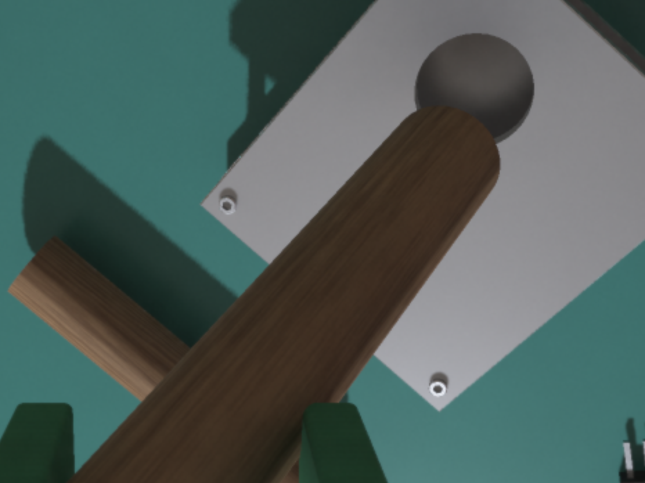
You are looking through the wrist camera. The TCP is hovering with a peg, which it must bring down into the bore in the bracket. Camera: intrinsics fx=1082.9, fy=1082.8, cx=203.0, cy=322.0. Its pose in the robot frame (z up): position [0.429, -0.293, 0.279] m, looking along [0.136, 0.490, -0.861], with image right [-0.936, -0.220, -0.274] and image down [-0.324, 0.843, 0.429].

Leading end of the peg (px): [445, 158]
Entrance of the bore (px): [473, 92]
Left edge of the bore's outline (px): [414, 88]
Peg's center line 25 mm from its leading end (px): [393, 220]
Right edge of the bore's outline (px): [533, 96]
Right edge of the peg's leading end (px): [500, 170]
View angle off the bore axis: 14.2°
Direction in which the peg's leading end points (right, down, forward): [0.51, -0.54, 0.67]
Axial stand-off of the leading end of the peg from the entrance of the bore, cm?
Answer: Unclear when looking along the axis: probably 3.10 to 5.80 cm. A side view would settle it.
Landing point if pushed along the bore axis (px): [461, 96]
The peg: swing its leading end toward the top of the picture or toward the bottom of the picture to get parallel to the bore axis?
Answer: Down
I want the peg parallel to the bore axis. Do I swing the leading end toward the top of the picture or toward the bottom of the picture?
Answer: Down
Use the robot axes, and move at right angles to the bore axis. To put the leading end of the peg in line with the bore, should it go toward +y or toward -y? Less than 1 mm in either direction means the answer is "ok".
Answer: -y
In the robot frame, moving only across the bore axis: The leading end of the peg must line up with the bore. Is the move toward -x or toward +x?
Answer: -x
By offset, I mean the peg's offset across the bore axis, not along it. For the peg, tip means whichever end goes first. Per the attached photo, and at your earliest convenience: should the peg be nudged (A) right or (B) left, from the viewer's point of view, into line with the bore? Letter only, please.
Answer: A
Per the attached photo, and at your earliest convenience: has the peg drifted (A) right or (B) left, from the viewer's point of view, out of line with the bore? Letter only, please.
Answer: B
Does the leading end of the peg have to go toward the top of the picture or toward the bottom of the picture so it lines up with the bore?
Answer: Up
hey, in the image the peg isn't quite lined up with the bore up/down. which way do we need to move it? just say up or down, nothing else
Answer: up
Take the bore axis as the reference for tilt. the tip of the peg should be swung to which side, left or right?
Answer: left
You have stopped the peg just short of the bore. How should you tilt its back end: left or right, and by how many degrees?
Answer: Right, 15.1°
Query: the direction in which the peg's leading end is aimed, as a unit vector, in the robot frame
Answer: [-0.21, -0.24, -0.95]
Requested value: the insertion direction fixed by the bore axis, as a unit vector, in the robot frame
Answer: [0.00, 0.00, -1.00]
